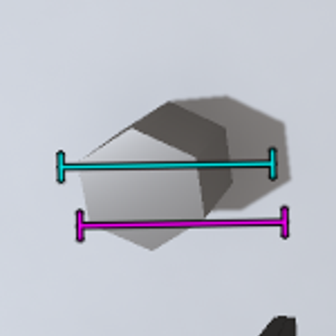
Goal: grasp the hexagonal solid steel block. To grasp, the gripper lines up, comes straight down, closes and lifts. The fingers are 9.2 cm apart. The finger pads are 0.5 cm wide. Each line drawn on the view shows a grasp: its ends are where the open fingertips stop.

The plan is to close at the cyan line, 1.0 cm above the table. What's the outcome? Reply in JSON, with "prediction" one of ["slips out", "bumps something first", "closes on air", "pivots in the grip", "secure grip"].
{"prediction": "secure grip"}
